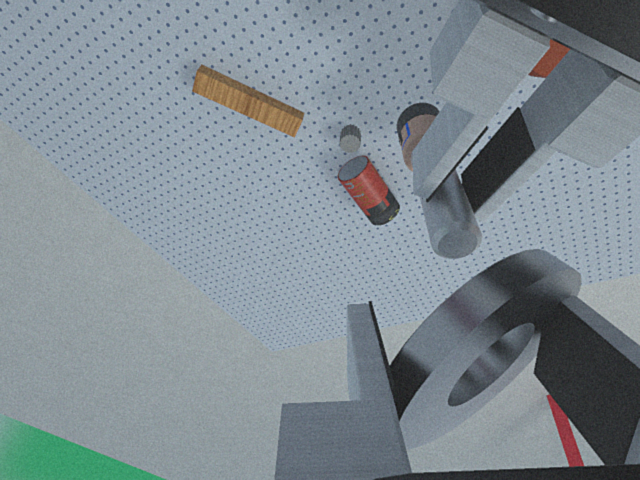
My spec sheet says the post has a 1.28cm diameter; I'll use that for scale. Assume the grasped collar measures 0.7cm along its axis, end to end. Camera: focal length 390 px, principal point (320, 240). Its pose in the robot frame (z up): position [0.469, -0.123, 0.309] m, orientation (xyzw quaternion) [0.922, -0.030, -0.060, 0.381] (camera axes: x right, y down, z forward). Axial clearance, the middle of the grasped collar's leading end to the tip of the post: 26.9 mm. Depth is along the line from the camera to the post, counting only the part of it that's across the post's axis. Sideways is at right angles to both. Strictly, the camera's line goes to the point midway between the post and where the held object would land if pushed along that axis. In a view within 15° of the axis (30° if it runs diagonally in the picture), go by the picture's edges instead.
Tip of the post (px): (457, 244)
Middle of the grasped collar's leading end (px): (467, 342)
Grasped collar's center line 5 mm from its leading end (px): (485, 360)
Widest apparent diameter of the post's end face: 40 px
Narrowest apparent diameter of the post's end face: 28 px
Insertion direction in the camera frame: [0.06, -0.65, 0.76]
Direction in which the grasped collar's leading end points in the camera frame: [-0.51, -0.56, 0.66]
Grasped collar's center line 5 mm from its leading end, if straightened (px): (472, 363)
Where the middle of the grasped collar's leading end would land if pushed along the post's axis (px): (443, 256)

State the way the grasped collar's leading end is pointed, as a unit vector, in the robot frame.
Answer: [-0.59, -0.01, -0.81]

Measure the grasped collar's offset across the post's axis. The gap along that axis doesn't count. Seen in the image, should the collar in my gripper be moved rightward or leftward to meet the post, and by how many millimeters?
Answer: Rightward, 4.1 mm

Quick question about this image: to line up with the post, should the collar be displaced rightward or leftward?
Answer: It should be displaced rightward.

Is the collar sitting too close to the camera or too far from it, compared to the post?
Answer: Too far

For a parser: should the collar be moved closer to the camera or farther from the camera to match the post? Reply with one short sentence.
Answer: It should be moved closer to the camera.

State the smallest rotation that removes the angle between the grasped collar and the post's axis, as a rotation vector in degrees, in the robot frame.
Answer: [-3, -34, 3]

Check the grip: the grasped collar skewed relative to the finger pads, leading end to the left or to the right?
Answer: Left

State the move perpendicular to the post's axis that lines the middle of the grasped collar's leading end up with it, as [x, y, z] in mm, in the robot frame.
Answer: [3.0, 4.0, -0.4]

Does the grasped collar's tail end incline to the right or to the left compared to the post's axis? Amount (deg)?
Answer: Right, 31°

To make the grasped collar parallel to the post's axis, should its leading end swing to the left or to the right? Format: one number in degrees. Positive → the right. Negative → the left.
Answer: 31
